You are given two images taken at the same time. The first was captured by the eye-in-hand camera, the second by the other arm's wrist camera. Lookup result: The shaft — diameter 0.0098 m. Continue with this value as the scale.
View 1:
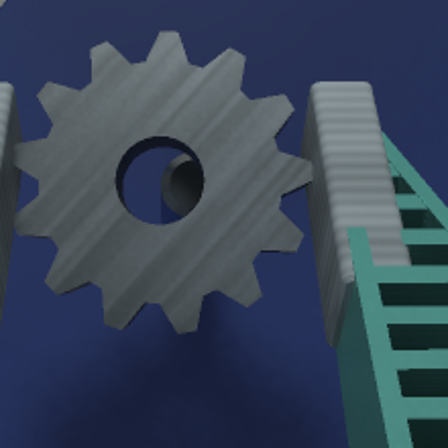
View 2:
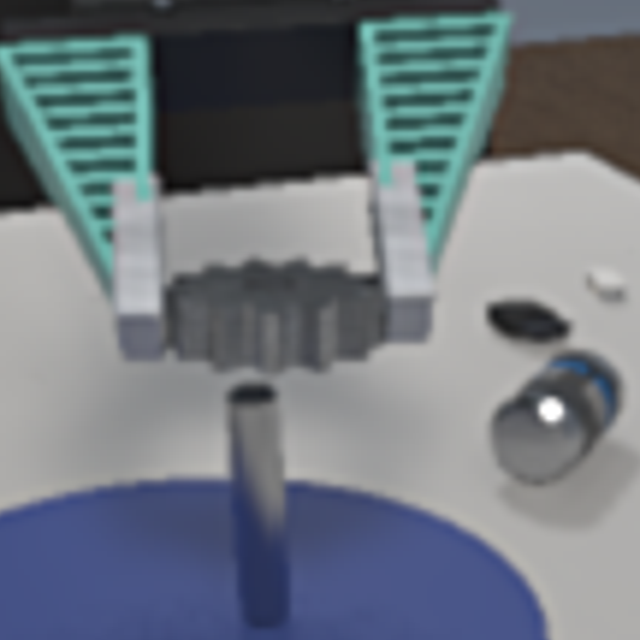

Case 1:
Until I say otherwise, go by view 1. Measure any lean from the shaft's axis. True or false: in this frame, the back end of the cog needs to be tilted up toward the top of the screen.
True
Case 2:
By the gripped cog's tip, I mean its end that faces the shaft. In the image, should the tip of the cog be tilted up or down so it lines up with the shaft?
down
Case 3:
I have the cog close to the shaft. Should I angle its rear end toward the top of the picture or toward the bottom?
Top
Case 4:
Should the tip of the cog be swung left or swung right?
It should be swung left.
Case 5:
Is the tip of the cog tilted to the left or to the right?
The tip is tilted to the right.
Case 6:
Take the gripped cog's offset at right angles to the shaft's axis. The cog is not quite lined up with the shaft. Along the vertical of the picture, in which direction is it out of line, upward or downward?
Downward
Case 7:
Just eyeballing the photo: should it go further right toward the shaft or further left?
It should go further right.
